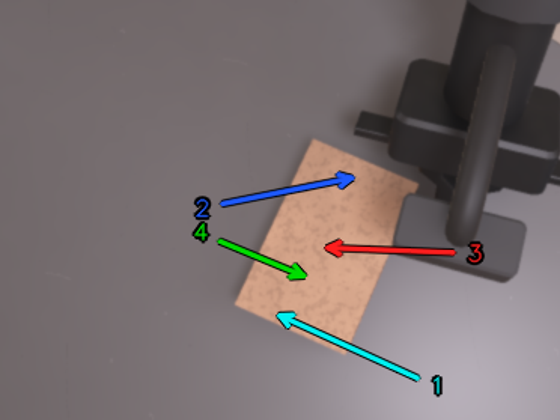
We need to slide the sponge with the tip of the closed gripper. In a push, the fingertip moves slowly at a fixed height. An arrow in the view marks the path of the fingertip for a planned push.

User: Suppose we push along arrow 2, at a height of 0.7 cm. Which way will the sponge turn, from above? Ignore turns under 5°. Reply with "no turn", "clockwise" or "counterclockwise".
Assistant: clockwise
